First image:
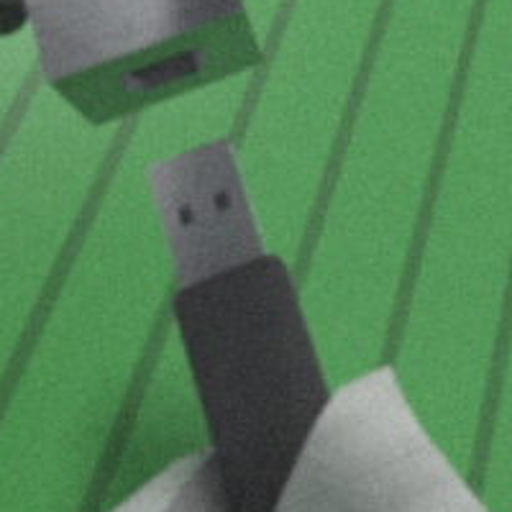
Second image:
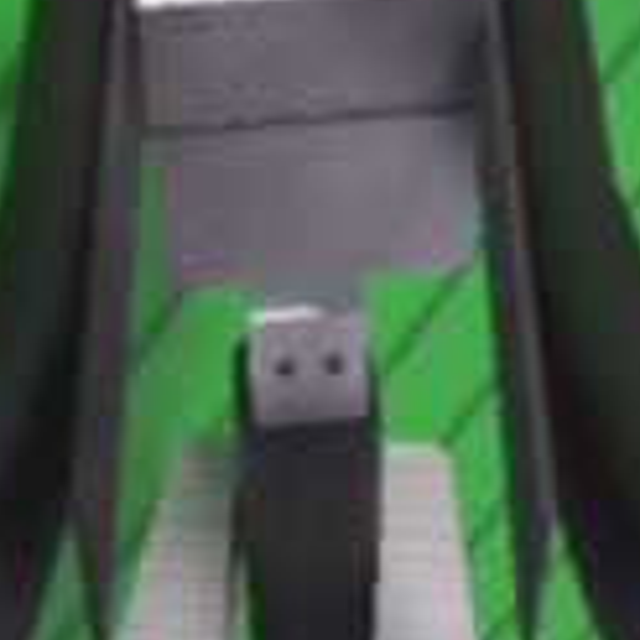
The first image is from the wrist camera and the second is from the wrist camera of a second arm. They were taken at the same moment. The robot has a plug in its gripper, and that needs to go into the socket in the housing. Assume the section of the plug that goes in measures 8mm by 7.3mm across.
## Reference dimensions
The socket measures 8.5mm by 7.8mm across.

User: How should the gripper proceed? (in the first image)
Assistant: It's lined up and straight, so slide it straight in.
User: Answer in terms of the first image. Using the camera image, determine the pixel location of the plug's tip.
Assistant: (192, 158)
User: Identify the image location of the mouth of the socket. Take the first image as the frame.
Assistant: (165, 71)
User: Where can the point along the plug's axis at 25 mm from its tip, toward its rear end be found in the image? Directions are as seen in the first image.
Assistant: (274, 420)
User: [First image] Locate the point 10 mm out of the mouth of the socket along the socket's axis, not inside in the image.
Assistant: (194, 164)
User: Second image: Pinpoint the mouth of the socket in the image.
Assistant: (302, 174)
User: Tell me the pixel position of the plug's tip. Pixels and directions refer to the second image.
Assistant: (303, 272)
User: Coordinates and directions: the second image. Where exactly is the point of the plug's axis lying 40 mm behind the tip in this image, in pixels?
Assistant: (311, 601)
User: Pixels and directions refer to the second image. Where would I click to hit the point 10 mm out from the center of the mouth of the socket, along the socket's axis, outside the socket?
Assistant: (304, 277)
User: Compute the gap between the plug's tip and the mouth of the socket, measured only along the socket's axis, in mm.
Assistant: 9 mm
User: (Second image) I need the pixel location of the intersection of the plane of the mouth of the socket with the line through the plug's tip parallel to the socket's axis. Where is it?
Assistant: (301, 175)
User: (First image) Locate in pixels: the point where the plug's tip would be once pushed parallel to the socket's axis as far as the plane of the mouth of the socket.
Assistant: (164, 71)
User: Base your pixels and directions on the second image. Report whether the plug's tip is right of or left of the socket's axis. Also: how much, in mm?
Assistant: 0 mm
